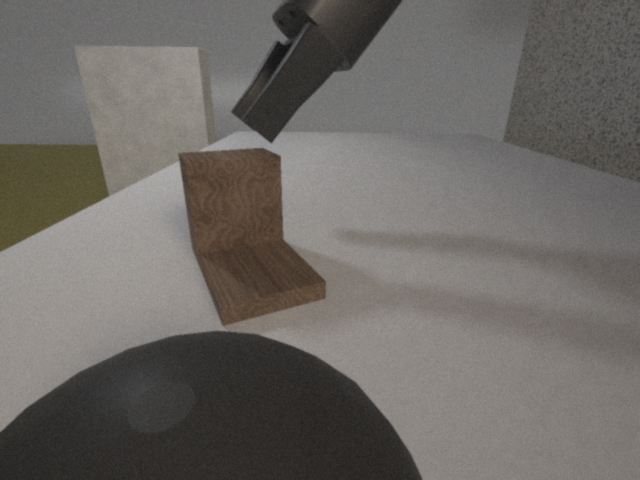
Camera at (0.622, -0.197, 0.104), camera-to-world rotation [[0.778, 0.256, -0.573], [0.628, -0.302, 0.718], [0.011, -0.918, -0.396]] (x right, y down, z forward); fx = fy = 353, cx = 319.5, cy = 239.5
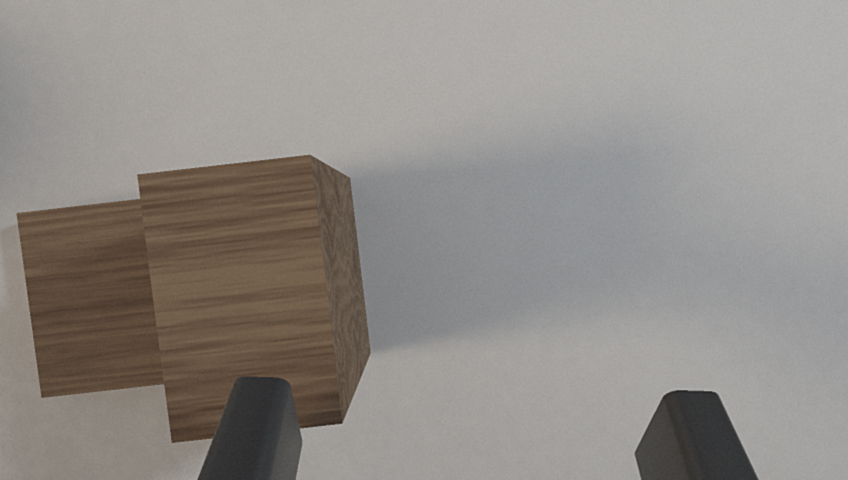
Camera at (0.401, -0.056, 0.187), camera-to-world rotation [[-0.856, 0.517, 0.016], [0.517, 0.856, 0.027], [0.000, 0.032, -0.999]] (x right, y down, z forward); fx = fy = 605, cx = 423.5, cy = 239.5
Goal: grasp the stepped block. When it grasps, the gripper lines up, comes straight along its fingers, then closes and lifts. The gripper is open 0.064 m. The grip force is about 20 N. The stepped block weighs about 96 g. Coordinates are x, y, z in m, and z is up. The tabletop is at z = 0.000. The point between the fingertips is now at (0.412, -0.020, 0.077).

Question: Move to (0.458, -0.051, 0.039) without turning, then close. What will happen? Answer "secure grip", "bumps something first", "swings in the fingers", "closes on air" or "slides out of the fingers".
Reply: secure grip

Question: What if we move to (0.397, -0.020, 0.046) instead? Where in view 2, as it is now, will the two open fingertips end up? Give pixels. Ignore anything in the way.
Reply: (381, 338) and (654, 347)

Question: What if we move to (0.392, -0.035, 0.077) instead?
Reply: (349, 288) and (701, 299)

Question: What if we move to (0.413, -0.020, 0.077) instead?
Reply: (294, 416) and (645, 427)
